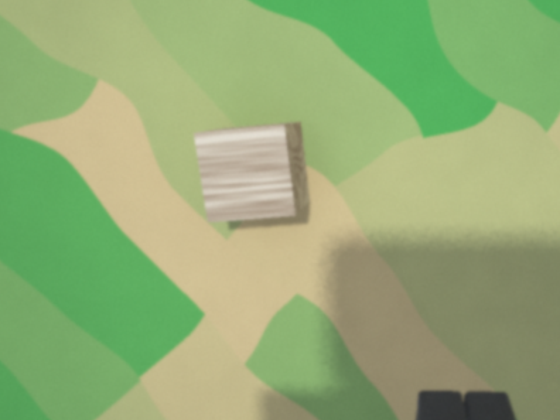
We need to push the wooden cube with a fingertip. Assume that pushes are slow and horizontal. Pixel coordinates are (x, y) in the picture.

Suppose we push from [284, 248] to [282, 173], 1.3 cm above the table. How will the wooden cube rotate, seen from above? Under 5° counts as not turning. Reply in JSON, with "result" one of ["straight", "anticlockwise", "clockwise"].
{"result": "anticlockwise"}
